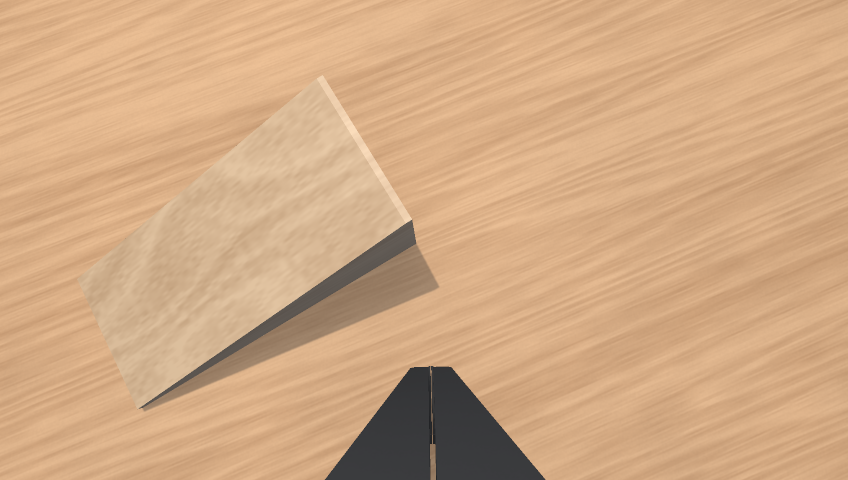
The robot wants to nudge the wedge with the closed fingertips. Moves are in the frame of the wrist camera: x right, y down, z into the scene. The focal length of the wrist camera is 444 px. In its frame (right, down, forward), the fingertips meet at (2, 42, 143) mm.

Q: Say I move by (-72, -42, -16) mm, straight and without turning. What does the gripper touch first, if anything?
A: The wedge

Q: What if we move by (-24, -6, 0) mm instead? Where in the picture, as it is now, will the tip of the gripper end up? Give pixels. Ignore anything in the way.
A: (356, 351)

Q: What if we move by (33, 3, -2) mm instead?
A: (536, 382)
